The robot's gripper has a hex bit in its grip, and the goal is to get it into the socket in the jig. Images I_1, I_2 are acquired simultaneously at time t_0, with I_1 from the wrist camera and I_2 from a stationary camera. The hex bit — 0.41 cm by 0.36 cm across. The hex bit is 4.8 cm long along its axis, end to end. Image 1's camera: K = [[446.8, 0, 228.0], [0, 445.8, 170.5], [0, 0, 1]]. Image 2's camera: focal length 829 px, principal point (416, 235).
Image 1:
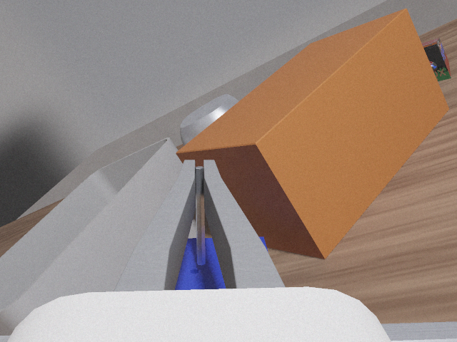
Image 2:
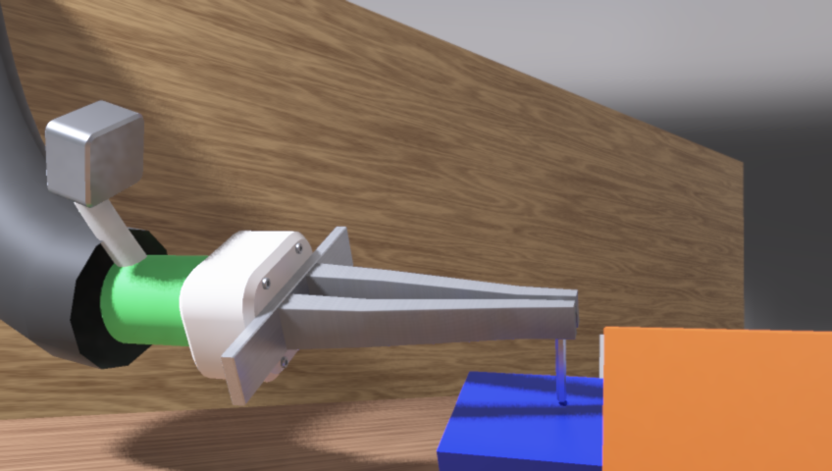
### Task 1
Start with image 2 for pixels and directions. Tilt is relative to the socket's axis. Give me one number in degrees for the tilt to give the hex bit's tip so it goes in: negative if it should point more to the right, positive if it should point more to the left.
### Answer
-3°
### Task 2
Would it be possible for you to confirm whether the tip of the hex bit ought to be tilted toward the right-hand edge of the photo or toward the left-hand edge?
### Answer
It ought to be tilted toward the right-hand edge.
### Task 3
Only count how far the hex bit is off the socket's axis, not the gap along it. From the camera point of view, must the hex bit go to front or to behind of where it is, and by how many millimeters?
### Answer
To behind, 3.2 mm
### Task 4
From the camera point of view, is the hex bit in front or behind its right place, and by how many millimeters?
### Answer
In front, 3.2 mm
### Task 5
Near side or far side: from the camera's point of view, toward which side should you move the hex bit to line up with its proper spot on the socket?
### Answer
Far side
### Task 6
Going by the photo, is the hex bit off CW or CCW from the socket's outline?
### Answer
It's off 12° CCW.
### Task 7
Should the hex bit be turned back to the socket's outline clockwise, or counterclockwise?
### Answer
clockwise
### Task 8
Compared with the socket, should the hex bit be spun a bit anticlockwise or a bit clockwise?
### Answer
clockwise
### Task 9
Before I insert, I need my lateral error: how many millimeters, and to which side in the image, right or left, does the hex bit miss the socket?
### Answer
0.8 mm, left
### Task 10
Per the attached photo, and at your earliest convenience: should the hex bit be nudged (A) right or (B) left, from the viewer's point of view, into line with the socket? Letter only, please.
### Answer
A
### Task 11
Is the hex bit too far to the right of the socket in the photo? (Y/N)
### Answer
N
